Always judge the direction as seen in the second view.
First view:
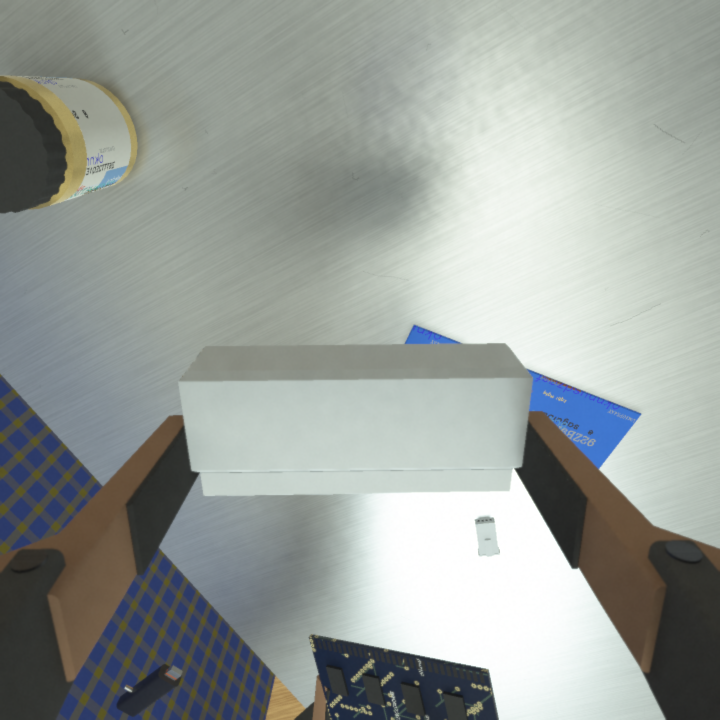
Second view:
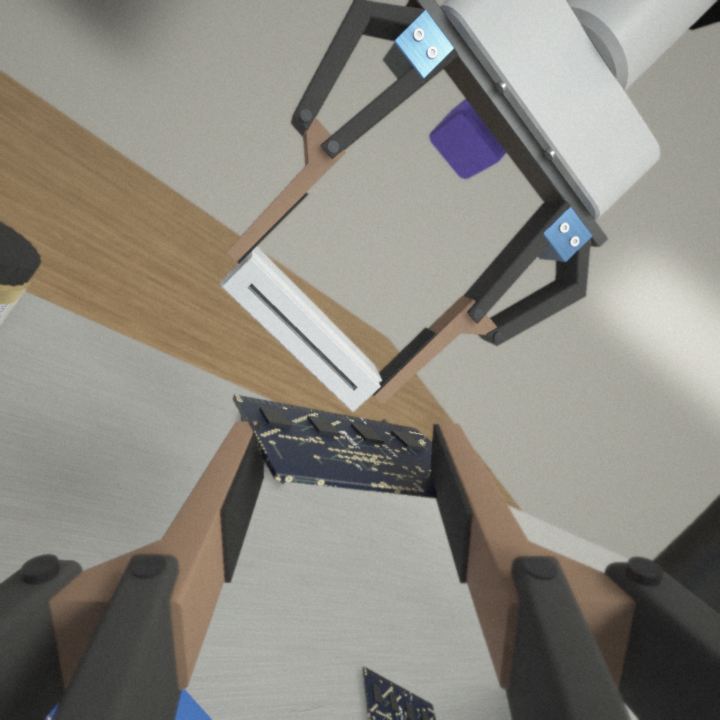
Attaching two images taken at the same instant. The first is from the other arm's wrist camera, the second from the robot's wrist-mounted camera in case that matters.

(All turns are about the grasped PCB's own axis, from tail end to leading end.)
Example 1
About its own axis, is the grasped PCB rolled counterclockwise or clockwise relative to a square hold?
clockwise

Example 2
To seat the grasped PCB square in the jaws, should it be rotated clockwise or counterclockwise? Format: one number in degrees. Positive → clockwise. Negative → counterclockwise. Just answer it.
-19

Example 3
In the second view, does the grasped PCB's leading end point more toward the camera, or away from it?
away
